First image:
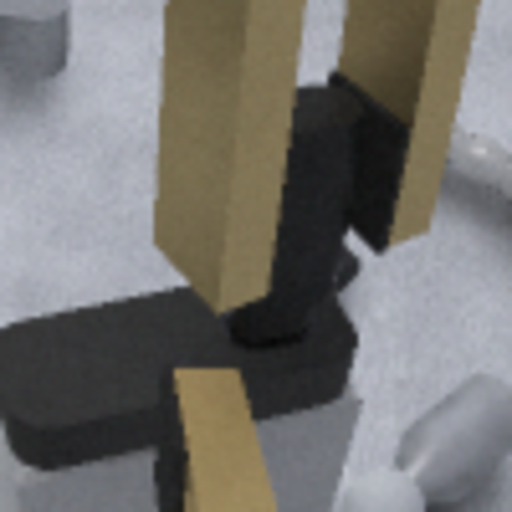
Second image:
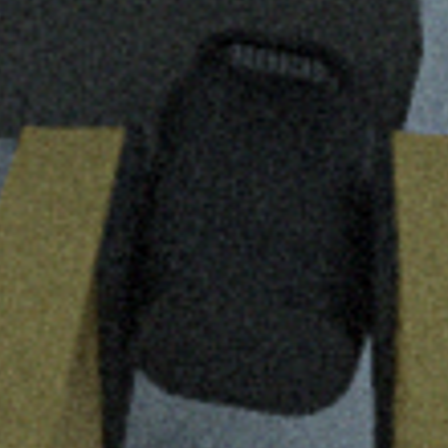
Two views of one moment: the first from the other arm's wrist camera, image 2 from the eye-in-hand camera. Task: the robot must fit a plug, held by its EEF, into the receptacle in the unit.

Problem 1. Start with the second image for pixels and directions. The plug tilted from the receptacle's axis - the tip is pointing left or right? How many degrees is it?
right, 0.2°
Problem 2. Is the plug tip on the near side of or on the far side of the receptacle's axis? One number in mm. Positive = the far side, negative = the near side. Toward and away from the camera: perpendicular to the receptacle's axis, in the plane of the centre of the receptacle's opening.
0.0
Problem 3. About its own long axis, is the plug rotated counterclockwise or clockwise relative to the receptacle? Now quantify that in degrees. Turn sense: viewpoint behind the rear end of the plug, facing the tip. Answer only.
0.0°
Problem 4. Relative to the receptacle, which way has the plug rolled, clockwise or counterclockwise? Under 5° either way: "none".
none
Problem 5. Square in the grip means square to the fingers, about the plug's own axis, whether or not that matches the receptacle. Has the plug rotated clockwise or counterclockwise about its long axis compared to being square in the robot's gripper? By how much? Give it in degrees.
clockwise, 11.0°
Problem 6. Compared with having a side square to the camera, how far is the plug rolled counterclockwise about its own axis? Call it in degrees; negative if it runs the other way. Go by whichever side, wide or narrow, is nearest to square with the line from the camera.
-6.1
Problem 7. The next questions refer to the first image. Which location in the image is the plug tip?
(269,322)
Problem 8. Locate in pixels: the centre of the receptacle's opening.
(268,322)
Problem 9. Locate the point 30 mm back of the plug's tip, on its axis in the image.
(298,157)
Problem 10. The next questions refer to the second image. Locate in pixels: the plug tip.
(270,86)
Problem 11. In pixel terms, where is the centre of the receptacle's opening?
(270,85)
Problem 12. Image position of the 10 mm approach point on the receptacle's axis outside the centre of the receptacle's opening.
(265,143)
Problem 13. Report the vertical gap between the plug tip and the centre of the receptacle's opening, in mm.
0.2 mm
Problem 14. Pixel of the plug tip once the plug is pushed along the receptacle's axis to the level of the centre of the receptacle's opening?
(270,85)
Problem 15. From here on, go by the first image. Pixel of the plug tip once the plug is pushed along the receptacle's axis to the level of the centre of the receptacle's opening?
(269,322)
